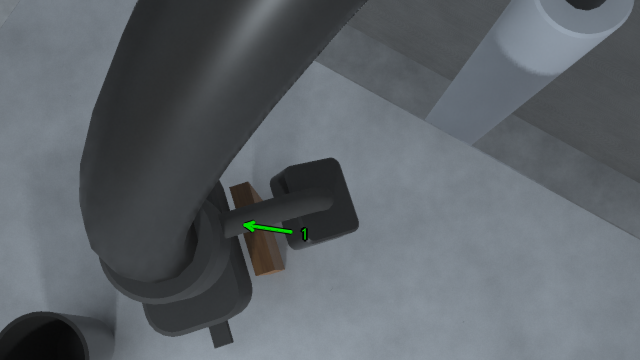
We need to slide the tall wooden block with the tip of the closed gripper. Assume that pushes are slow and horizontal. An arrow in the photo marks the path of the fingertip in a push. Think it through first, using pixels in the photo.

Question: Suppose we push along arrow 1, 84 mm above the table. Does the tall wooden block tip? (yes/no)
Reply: Center of mass: (260, 233)
Path: (290, 231) to (245, 224)
The push is 84 mm up, and the edge of the base is 7 mm past the center of mass.
Tipping takes table friction over about 0.1, and most tables have more.
Answer: yes
